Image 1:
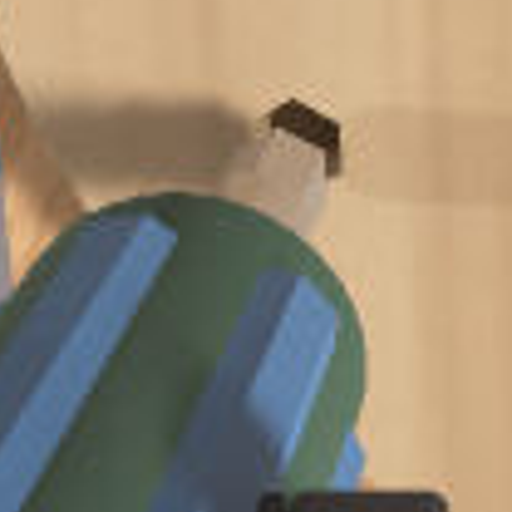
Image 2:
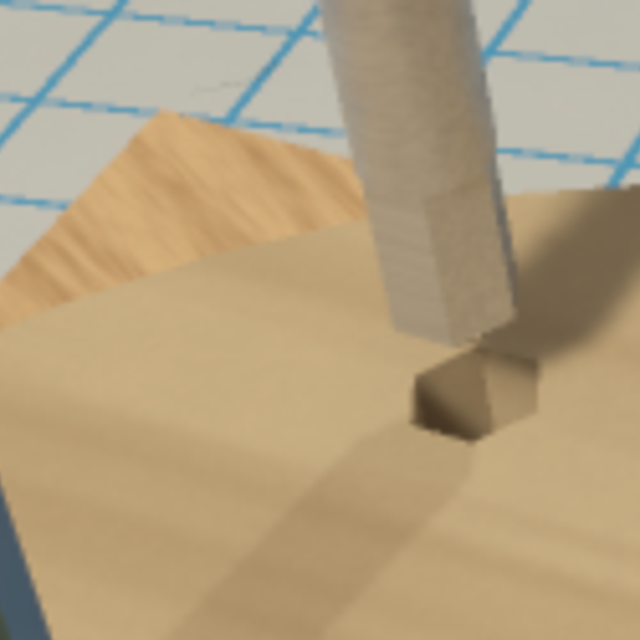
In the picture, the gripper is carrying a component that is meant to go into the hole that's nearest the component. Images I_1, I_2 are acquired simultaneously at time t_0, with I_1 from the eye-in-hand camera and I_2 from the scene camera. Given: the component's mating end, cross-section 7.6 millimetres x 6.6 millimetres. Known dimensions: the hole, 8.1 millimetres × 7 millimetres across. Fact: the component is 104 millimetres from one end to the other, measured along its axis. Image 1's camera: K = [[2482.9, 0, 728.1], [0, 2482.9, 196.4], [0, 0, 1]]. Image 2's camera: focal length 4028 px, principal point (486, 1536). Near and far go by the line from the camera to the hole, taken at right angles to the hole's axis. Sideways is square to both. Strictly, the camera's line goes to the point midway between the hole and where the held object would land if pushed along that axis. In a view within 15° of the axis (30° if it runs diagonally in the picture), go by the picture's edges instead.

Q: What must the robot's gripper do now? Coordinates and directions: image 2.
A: It's lined up and straight, so slide it straight in.
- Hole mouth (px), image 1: (295, 148)
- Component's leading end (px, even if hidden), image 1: (282, 173)
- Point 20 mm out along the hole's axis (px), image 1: (248, 243)
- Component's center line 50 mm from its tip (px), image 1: (129, 477)
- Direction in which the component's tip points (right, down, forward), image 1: [0.00, -0.35, 0.94]
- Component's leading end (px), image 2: (457, 308)
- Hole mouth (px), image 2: (475, 393)
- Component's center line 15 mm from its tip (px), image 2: (408, 67)
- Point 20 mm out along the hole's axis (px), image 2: (410, 81)
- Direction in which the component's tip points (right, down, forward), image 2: [0.16, 0.57, 0.81]
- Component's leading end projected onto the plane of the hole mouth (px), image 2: (475, 393)
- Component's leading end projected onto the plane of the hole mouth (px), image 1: (295, 148)
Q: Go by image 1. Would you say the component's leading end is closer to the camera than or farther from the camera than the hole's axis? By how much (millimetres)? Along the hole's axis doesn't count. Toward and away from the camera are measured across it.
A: 0 mm
